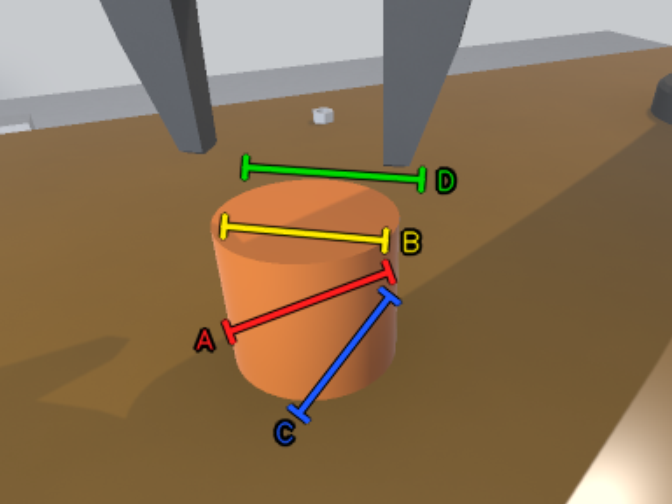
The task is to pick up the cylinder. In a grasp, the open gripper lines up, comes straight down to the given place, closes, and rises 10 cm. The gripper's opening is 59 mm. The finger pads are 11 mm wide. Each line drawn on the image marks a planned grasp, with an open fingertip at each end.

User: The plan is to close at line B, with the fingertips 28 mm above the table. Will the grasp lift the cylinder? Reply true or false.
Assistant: false
